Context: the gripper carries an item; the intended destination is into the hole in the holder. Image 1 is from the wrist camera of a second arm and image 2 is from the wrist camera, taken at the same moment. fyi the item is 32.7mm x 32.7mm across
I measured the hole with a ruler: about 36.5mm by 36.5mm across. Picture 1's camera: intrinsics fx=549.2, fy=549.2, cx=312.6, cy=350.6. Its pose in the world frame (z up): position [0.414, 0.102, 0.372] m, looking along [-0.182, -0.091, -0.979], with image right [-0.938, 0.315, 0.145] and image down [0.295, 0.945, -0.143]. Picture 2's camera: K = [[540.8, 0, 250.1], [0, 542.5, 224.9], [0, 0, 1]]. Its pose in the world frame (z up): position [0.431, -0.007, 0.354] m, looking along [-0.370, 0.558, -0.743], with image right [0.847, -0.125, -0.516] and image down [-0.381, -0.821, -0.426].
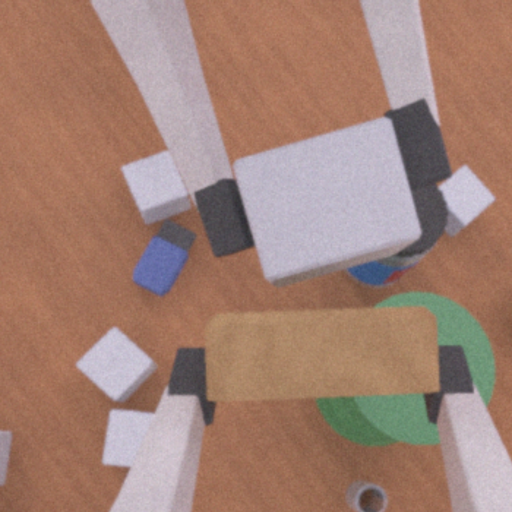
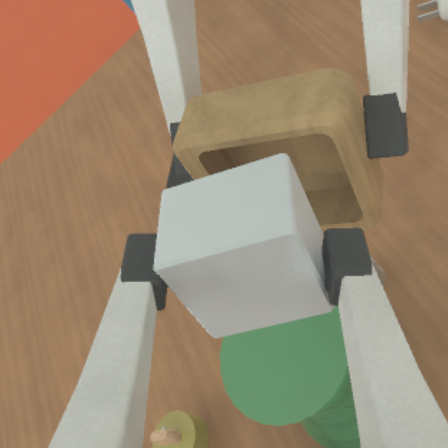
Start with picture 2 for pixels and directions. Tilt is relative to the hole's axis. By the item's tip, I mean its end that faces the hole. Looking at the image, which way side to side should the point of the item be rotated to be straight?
Right
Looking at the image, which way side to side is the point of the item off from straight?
Left
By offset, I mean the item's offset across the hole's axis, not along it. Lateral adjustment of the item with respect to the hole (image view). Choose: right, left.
Right
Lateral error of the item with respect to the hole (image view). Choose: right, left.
Left
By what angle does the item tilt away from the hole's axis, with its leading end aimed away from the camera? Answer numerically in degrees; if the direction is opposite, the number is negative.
10
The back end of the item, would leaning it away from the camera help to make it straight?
Yes
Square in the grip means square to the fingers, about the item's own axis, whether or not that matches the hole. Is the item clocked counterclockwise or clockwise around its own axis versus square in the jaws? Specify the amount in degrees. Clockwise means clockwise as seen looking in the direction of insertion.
Counterclockwise, 21°
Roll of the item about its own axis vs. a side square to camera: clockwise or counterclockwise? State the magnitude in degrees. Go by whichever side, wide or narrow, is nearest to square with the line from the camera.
Counterclockwise, 20°
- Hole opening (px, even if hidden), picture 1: (310, 316)
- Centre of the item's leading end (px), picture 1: (339, 266)
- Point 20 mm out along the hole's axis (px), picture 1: (307, 231)
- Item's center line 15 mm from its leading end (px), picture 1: (321, 202)
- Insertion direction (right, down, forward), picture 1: [0.04, 1.00, 0.01]
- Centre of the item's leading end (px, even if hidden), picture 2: (246, 213)
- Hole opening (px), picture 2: (283, 188)
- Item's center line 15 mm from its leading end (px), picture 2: (247, 259)
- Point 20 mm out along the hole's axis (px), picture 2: (272, 251)
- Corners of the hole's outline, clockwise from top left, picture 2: (194, 153), (329, 131), (365, 221), (248, 231)
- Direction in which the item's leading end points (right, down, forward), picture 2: [-0.03, -0.74, 0.67]
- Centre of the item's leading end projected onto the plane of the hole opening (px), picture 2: (253, 180)
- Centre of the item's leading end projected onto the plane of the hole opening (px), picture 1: (341, 313)
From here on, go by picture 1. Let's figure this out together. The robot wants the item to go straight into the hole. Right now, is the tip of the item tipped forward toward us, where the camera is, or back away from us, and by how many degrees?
Back away from us, 4 degrees.
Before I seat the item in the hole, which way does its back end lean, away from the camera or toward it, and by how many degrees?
Toward the camera, by 4 degrees.
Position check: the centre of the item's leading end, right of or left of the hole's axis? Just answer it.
Right
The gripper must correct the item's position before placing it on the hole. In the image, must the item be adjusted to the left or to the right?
To the left
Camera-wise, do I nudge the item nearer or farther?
farther
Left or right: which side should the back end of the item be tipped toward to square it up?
Right
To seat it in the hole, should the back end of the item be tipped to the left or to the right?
right
